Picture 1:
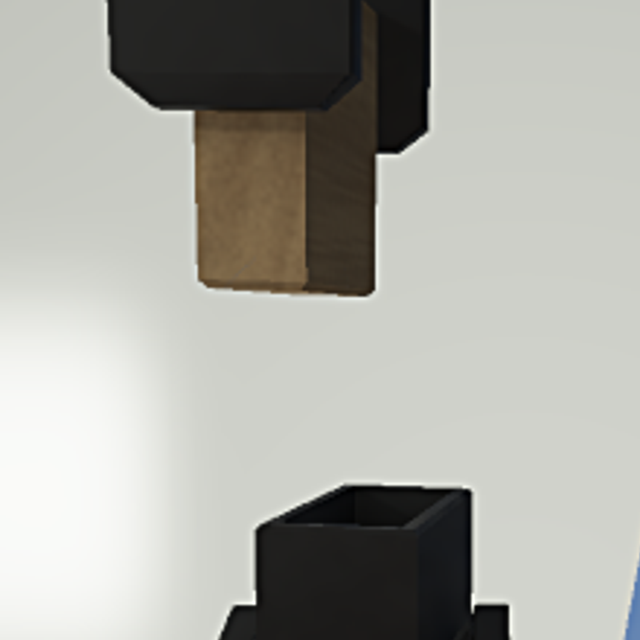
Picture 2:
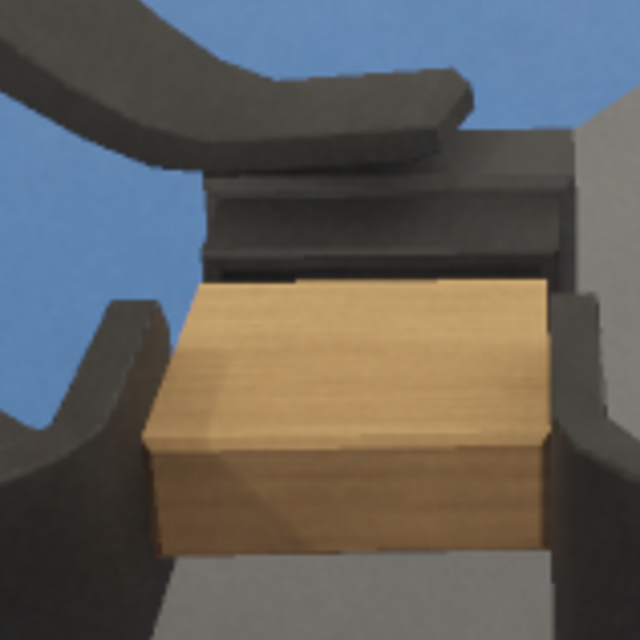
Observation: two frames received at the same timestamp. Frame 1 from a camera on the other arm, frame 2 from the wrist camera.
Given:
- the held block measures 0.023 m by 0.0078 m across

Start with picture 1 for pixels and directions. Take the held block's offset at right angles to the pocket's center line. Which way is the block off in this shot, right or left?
It's off to the left.
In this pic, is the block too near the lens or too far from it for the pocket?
Too far
